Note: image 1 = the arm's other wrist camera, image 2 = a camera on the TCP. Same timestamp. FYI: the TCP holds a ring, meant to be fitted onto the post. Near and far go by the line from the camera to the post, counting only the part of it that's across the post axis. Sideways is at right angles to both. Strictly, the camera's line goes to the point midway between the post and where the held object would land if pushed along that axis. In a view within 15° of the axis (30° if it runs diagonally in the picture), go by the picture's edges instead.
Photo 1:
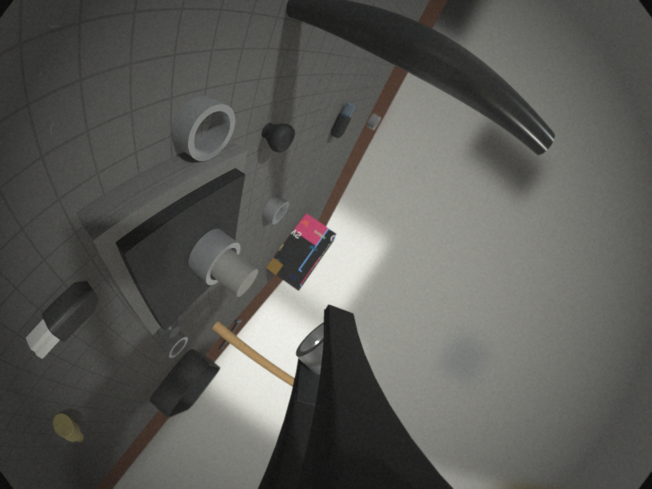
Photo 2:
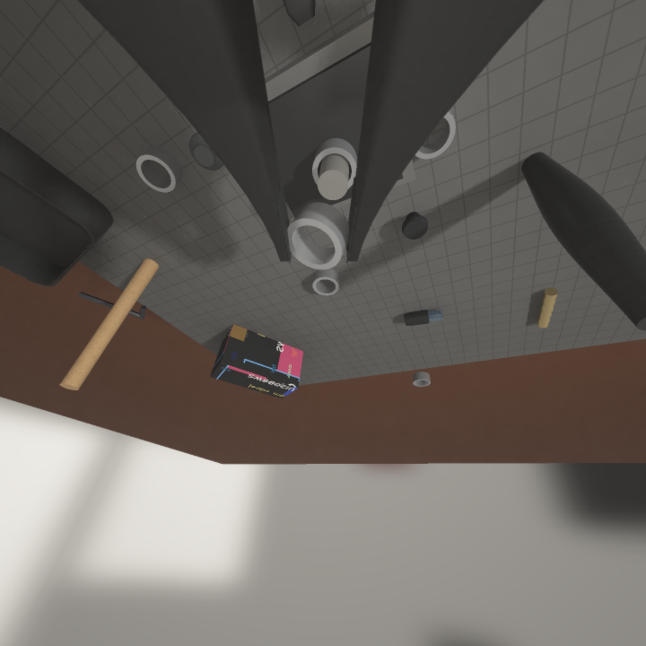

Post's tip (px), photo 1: x=247, y=283
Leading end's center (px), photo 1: x=315, y=336
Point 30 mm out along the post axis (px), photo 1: x=294, y=317
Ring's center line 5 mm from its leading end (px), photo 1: x=322, y=343
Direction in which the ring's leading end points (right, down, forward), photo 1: [-0.65, -0.76, -0.03]
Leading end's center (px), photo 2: x=323, y=229
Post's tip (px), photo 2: x=332, y=185
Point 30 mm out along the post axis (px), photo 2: x=329, y=214
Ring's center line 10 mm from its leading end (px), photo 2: x=316, y=241
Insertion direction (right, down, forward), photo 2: [0.08, -0.80, 0.60]
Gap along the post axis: 44.4 mm
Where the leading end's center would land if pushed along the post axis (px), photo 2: x=329, y=184
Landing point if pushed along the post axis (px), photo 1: x=245, y=286

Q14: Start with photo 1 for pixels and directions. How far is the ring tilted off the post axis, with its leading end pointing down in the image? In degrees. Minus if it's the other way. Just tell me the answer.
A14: -12

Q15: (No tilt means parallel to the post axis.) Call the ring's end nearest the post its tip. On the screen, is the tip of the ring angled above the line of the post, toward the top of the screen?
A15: Yes

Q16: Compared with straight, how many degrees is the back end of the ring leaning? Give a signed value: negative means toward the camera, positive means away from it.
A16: +11°

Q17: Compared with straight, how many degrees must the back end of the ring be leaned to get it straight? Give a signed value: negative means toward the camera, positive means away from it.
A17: -11°

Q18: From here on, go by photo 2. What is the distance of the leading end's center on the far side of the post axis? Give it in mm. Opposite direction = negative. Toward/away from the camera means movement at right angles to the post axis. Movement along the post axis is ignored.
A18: -0.7
